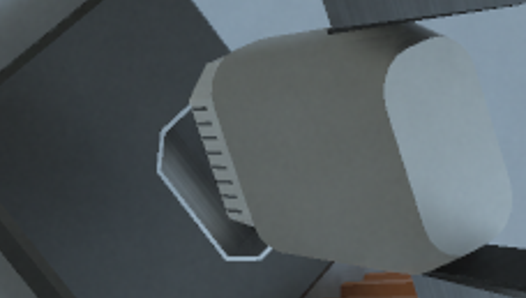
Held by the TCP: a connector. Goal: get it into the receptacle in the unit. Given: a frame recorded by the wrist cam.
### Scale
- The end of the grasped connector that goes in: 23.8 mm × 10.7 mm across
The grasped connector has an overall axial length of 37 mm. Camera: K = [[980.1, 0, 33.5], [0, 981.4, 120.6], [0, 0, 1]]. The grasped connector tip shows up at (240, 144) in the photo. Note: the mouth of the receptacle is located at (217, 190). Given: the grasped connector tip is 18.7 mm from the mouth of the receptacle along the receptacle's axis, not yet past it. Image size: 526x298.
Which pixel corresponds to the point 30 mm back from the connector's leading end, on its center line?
(400, 146)
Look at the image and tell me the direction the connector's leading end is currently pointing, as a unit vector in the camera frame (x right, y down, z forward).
[-0.37, 0.02, 0.93]
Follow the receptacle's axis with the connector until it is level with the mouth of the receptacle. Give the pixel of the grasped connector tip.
(170, 164)
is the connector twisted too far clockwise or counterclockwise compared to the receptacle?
clockwise
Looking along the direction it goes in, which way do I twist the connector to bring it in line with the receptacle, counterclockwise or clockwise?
Twist it 16° counterclockwise.
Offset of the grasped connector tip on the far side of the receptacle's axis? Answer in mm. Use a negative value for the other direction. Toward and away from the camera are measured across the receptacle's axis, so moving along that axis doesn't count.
-6.8
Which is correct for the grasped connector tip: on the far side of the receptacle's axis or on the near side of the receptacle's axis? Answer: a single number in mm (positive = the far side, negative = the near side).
-6.8
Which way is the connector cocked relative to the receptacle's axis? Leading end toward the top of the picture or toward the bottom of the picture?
Up
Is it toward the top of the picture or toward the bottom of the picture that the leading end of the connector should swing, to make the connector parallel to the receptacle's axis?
Down
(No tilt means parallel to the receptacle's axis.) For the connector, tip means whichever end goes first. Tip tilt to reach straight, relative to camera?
2° toward the camera.
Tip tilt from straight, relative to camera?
2° away from the camera.
